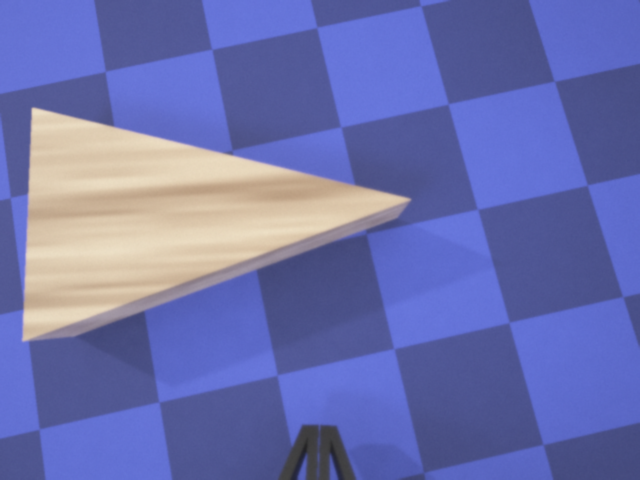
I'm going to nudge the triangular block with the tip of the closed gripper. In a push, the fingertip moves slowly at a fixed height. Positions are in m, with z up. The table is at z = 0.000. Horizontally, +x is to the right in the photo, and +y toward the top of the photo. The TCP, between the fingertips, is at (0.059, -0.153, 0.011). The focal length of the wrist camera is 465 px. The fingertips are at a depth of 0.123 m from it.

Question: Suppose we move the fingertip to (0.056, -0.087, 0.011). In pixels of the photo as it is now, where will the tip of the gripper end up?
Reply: (307, 188)

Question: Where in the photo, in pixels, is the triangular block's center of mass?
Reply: (170, 221)

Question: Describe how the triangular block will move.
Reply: It slides, and turns counterclockwise by about 20° (seen from above).

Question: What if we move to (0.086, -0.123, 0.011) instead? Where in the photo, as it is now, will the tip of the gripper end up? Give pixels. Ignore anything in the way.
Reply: (419, 315)
